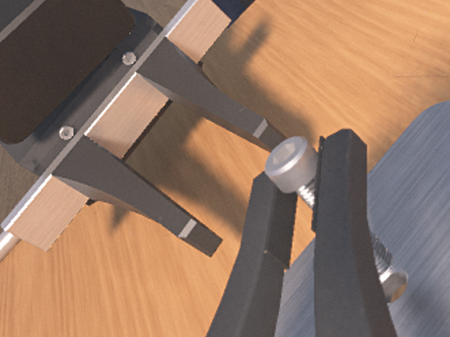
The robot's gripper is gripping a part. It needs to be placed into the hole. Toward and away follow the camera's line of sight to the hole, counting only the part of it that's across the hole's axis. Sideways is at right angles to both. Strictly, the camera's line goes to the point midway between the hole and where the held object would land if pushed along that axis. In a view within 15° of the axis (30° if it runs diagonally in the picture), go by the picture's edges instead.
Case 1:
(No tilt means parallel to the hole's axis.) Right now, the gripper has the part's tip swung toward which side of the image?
Left

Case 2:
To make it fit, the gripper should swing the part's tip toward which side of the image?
Right

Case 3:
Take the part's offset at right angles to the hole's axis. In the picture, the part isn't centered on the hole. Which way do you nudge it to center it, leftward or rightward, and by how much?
Leftward, 1.4 mm

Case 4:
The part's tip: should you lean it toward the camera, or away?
away

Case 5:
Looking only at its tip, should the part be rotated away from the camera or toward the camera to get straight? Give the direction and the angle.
Away from the camera, 2°
